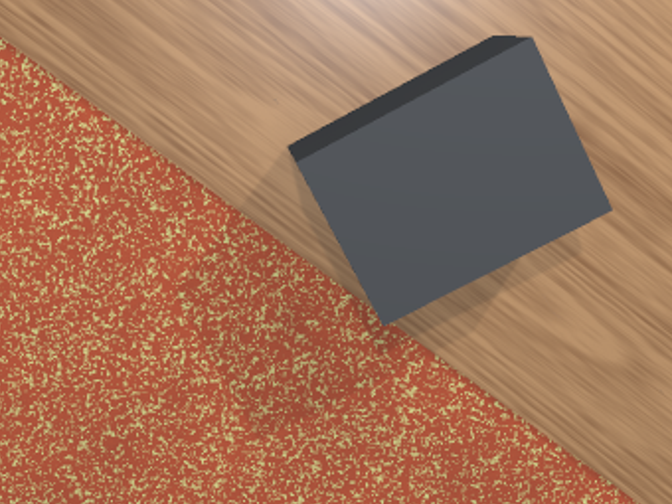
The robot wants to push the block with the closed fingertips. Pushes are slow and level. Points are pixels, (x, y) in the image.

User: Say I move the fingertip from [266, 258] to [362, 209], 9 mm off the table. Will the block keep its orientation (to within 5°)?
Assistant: Yes.
